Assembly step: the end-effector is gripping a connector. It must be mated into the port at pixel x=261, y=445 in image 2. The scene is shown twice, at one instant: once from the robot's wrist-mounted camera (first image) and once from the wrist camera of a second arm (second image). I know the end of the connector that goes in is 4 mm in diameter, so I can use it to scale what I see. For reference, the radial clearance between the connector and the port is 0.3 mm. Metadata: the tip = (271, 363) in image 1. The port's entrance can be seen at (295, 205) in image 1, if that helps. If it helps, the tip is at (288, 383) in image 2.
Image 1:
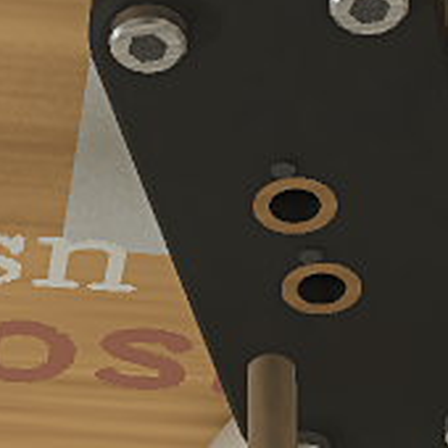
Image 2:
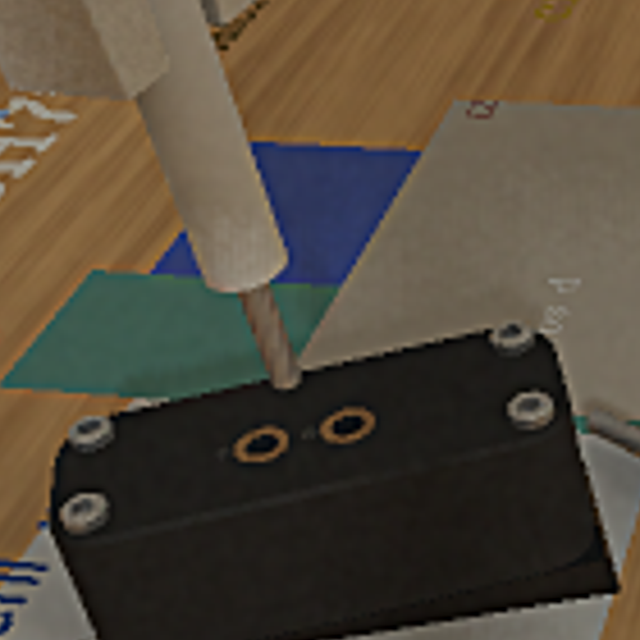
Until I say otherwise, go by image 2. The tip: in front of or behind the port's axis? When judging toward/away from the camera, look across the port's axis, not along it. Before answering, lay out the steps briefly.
Image 2: tip at (288, 383), port at (261, 445)
Image 1: tip at (271, 363), port at (295, 205)
Let g be the gap along the axis, d the offset away from image 2's camera, and s the offset to the right in image 2
s ≈ 5.7 mm
In image 2 it looks 6.5 mm out along the axis: 0.82 g + 0.57 d - 0.01 s = 6.5
In image 1 it looks -2.6 mm across the axis (right is positive): 0.95 d + 0.31 s = -2.6
Solving: g = 11.2 mm, d = -4.6 mm
Answer: In front

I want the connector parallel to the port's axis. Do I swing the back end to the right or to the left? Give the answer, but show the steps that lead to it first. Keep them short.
Tip at (288, 383)
50 mm back along its center line: (160, 31)
If it were straight, that would be at (175, 26)
The difference has a component of 16.3 px to the left
At about 9.1 px/mm, that's 16.3 / 9.1 = 1.8 mm
Its back end leans asin(1.8 / 50) = 2° that way, so its tip points to the right
Answer: Right
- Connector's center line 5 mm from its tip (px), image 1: (272, 415)
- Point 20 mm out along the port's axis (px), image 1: (304, 407)
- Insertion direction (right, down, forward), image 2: [0.13, 0.79, 0.60]
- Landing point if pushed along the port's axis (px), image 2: (309, 451)
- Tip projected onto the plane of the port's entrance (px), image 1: (268, 257)
